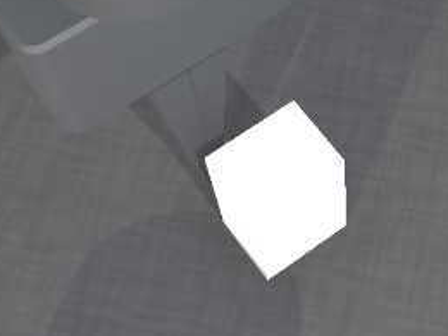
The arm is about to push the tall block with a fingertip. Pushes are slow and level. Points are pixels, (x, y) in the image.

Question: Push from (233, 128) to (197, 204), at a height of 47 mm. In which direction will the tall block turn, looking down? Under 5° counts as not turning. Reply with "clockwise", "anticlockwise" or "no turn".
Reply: anticlockwise
